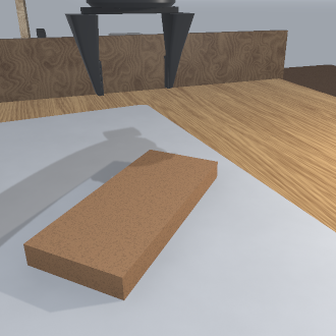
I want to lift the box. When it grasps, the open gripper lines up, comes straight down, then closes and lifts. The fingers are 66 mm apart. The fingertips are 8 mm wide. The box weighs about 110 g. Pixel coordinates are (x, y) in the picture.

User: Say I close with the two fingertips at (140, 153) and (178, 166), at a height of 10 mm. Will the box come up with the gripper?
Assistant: No.
